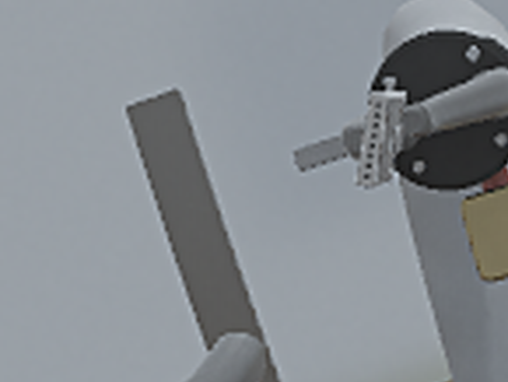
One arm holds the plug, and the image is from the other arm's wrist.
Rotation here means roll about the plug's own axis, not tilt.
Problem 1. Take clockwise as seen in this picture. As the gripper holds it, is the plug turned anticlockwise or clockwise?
Clockwise
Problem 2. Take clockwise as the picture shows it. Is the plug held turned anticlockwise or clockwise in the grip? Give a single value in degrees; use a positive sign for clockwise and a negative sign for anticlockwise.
28.9
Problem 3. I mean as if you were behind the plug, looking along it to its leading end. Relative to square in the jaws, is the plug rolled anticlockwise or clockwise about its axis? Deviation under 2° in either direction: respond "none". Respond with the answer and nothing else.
Anticlockwise
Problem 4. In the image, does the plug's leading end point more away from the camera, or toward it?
Toward
